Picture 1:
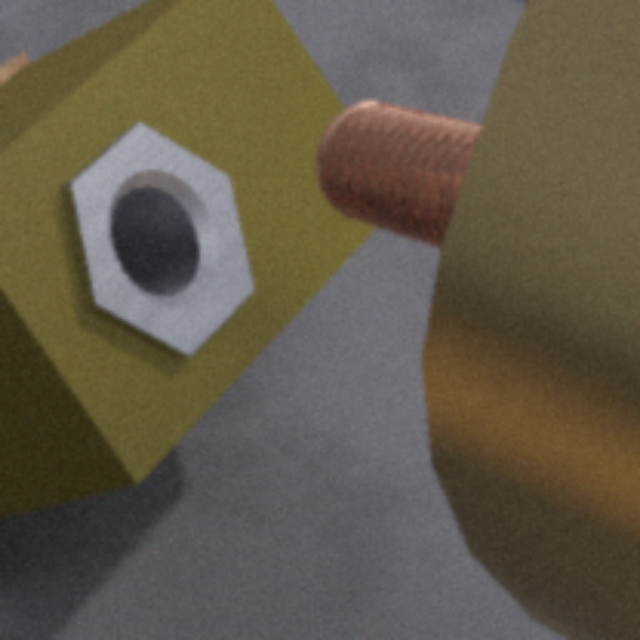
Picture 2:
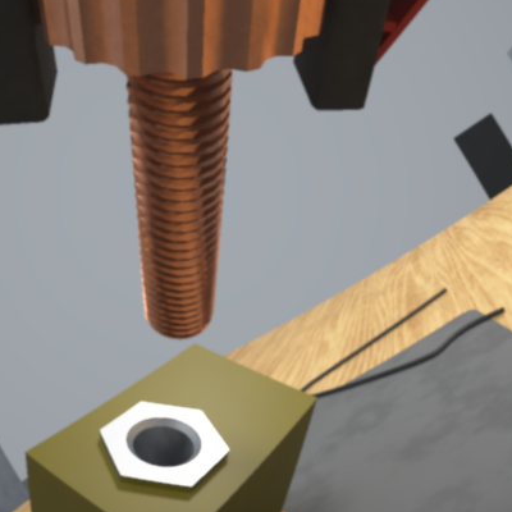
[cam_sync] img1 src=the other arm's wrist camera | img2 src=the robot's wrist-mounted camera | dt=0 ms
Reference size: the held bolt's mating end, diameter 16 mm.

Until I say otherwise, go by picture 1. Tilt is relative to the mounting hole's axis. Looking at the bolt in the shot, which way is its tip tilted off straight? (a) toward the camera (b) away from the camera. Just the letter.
b
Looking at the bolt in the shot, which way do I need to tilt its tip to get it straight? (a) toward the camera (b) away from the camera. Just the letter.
a
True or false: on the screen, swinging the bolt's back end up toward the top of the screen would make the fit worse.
False
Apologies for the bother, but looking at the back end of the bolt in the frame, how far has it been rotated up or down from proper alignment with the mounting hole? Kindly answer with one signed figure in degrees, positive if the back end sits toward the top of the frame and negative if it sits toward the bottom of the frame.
-19°
